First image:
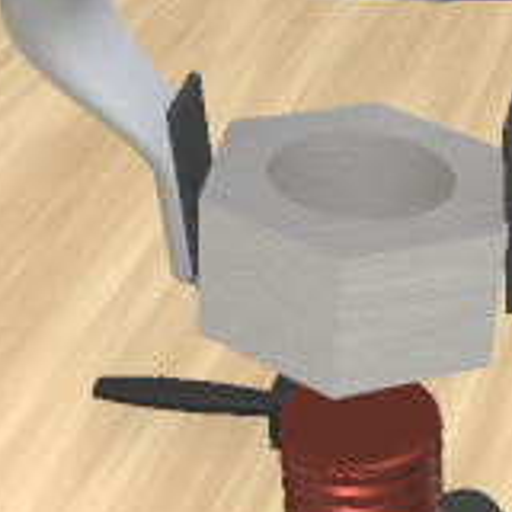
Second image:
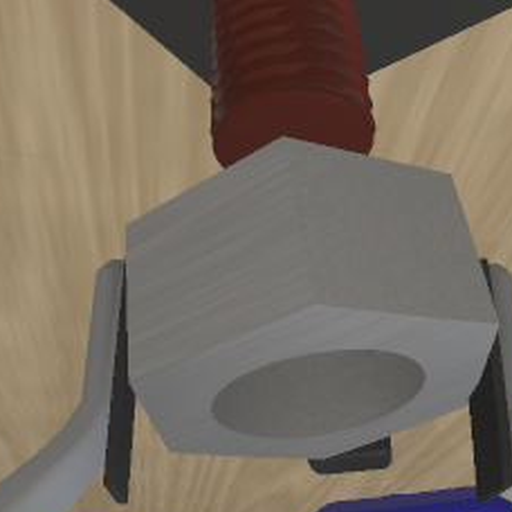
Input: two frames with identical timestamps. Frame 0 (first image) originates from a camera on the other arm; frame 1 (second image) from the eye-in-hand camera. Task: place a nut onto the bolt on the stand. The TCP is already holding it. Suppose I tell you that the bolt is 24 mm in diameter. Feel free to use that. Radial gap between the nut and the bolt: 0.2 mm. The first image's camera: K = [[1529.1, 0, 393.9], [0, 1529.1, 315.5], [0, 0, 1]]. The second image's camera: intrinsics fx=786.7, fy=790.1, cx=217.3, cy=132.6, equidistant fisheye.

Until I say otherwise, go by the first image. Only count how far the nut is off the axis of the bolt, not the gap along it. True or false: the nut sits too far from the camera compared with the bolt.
True
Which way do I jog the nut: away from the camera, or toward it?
toward
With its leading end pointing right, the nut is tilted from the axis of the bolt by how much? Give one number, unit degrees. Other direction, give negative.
-6
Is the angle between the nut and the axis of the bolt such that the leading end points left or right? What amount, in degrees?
6° left
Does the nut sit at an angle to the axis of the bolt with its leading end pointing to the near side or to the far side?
Near side
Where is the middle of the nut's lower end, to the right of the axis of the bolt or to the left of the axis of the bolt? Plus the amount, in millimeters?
0.5 mm left
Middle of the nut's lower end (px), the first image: [351, 306]
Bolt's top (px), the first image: [359, 414]
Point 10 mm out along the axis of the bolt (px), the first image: [357, 358]
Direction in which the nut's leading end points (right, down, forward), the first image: [-0.08, 0.84, 0.54]
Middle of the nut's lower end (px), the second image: [294, 250]
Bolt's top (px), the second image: [293, 147]
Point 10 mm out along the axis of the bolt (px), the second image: [297, 207]
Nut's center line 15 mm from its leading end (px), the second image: [312, 357]
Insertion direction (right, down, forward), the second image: [0.00, -0.78, 0.62]
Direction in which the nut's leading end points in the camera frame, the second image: [-0.08, -0.73, 0.68]
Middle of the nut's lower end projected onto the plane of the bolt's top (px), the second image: [287, 140]
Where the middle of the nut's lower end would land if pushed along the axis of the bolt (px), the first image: [356, 406]
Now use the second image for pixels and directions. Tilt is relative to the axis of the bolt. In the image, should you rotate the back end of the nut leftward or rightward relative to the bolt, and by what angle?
Leftward, 5°
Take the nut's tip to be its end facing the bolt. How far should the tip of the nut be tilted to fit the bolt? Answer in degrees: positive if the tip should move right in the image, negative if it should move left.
+5°
